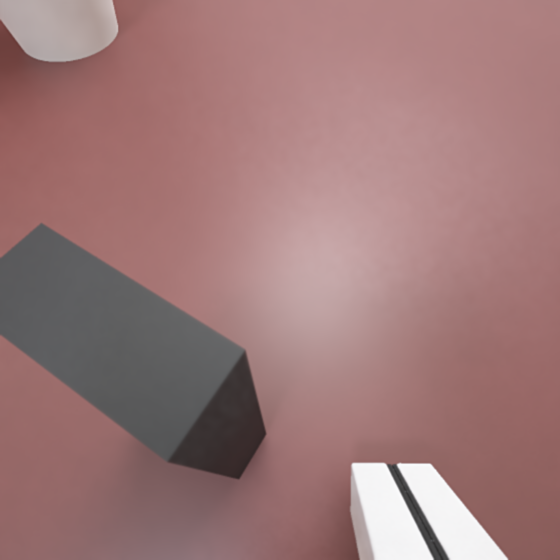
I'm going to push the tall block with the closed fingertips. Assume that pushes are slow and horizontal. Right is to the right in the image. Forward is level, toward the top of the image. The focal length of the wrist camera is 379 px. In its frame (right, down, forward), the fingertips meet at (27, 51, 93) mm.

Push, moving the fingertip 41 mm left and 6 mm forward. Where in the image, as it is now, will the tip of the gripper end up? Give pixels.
(224, 461)

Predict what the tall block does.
It slides, and turns clockwise by about 20° (seen from above).

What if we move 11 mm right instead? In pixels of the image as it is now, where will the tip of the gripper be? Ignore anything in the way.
(436, 489)

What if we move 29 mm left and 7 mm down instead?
(273, 489)
